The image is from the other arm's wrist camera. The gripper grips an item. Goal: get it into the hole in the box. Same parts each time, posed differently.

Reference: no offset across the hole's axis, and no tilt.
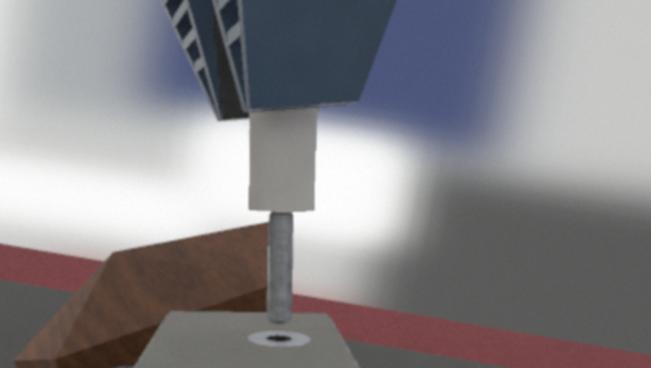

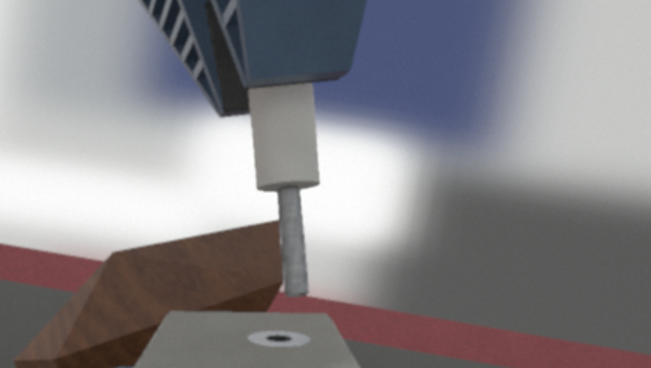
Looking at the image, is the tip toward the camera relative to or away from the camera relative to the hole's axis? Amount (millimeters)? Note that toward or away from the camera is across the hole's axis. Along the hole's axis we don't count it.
away, 1 mm
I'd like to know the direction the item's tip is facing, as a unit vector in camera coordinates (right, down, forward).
[0.07, 0.99, -0.07]
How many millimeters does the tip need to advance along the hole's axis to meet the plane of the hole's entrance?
7 mm

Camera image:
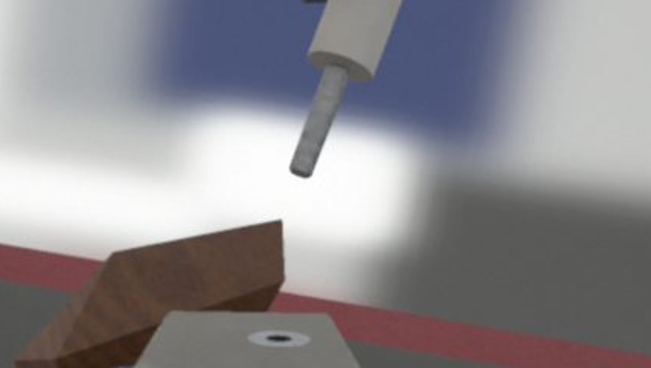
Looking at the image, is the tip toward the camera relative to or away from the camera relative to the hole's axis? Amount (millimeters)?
toward, 2 mm
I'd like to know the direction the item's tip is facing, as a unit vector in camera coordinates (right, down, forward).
[-0.35, 0.94, -0.01]
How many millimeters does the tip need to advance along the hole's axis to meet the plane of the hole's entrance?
26 mm

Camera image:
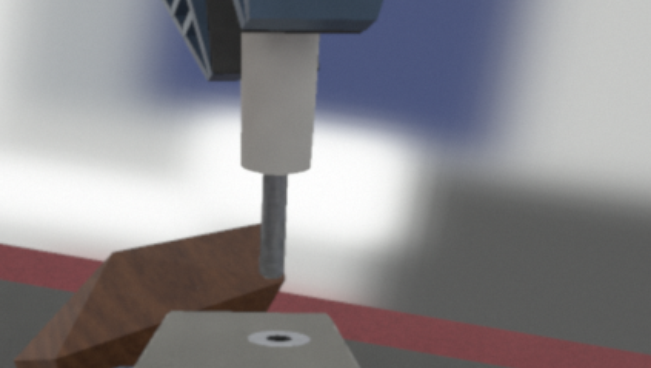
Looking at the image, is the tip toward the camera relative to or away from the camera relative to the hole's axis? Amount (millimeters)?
0 mm
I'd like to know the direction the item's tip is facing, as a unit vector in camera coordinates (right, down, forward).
[-0.01, 0.93, 0.38]
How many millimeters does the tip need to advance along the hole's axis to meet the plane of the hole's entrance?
10 mm

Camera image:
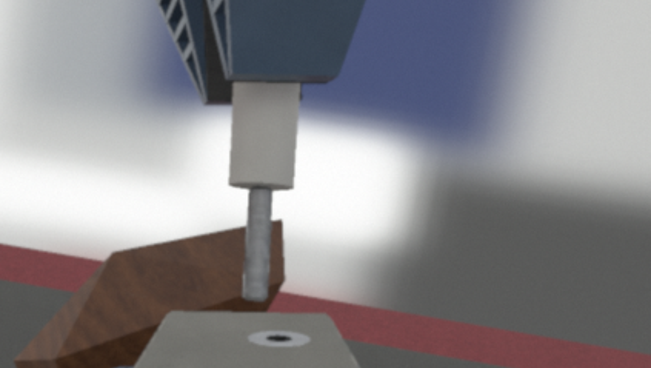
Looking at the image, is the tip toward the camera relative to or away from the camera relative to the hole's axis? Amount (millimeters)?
toward, 2 mm
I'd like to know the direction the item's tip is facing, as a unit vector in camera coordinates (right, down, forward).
[-0.06, 1.00, -0.03]
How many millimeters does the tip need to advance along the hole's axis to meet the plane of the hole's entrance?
7 mm

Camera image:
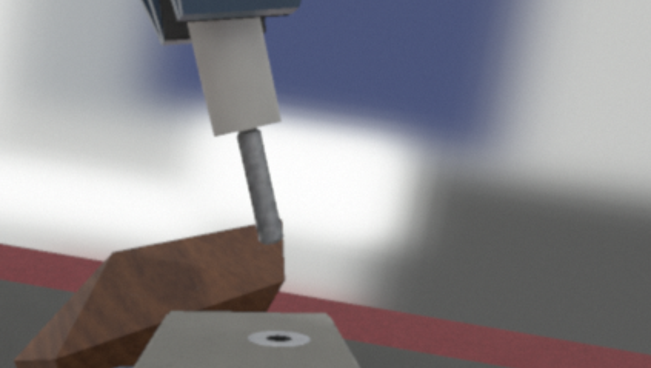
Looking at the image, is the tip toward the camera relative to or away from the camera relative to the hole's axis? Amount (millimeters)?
toward, 1 mm
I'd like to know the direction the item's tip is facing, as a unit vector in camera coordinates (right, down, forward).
[0.22, 0.96, 0.17]
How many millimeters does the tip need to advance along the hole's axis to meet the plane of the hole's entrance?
16 mm
